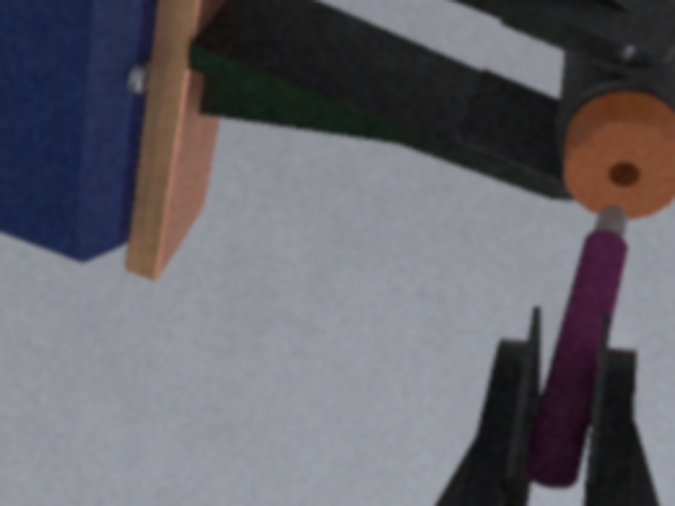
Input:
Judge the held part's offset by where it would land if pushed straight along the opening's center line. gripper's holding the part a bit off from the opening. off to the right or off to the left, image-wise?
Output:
to the left

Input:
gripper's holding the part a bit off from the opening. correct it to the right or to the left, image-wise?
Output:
to the right

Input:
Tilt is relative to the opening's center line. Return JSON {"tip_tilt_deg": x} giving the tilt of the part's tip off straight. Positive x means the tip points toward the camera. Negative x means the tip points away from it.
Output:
{"tip_tilt_deg": 3}

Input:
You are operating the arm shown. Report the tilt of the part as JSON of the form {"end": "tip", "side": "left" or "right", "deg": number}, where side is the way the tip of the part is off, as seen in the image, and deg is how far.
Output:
{"end": "tip", "side": "right", "deg": 8}
